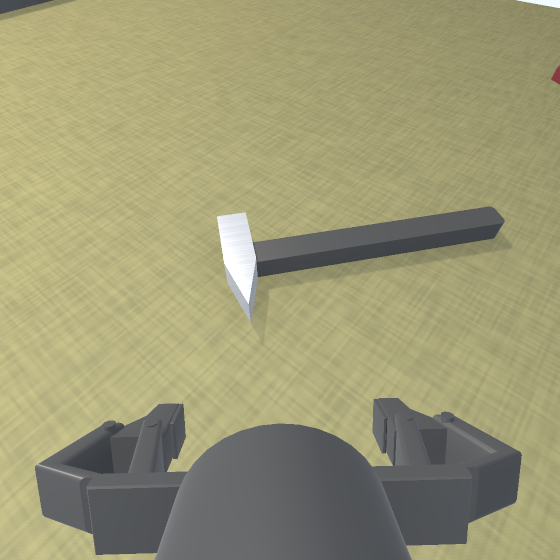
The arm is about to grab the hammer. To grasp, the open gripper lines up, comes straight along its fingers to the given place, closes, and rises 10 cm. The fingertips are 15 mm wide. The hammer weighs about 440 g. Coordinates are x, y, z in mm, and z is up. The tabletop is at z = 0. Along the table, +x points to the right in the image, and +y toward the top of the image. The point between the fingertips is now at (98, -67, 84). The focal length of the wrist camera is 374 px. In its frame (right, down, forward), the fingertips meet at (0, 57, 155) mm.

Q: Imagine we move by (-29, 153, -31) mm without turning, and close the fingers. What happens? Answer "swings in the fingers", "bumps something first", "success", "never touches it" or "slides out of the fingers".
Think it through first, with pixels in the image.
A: Open fingertips: (187, 224) and (293, 222)
Their height above the table: 53 mm
Way in: clear.
Between the pads: nothing. They close 29 mm to the side of it.
Answer: never touches it

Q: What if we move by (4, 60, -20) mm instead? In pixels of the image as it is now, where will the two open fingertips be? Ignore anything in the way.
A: (216, 323) and (355, 320)

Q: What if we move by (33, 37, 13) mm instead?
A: (264, 327) and (437, 323)

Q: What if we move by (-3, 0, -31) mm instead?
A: (190, 442) and (353, 437)

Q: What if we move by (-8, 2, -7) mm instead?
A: (171, 420) and (351, 416)
